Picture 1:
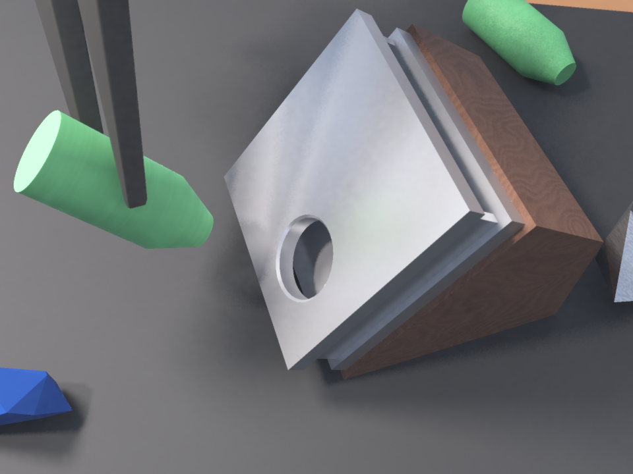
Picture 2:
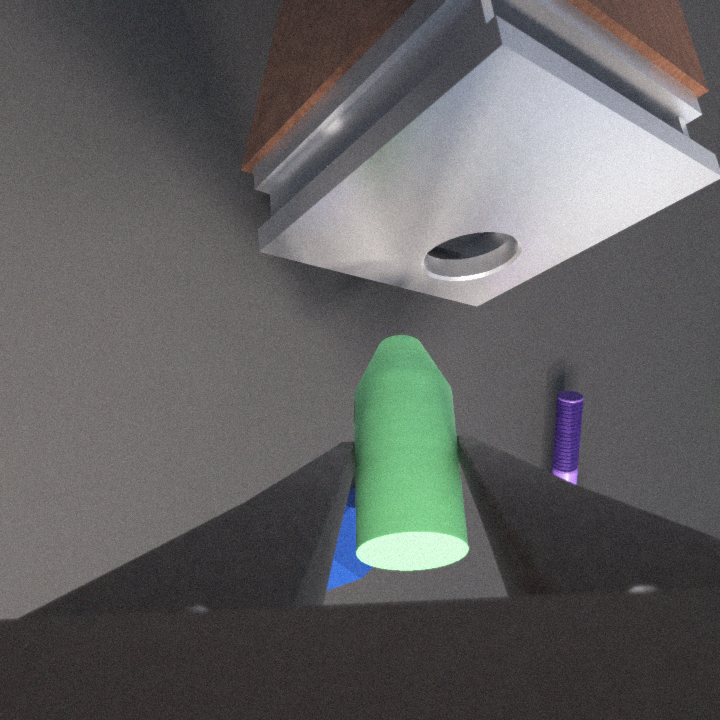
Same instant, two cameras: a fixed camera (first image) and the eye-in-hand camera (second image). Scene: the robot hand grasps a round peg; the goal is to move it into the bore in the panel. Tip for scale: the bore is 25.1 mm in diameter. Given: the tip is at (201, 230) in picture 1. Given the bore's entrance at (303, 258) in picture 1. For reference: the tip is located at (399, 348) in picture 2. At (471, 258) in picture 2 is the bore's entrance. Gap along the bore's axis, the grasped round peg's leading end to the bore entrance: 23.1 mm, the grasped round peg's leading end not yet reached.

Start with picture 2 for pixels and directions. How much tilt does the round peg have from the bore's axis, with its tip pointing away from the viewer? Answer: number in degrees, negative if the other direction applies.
15.4

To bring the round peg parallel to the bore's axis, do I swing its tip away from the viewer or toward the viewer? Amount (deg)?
15.4° toward

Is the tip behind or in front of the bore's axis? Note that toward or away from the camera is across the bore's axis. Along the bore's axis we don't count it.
In front

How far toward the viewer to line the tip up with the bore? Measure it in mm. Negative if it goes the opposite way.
-3.5
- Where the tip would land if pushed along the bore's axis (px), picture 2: (388, 266)
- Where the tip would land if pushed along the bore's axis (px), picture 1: (262, 239)
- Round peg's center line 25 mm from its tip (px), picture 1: (130, 196)
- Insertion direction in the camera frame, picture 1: [0.75, 0.13, 0.65]
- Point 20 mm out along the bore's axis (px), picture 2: (484, 327)

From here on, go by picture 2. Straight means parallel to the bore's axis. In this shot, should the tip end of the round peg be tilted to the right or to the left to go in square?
It should be tilted to the left.

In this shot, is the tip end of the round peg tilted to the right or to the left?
It's tilted to the right.
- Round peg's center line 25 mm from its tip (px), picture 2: (405, 435)

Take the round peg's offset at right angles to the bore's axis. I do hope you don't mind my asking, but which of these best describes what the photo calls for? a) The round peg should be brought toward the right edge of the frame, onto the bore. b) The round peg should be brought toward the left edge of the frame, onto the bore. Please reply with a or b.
a
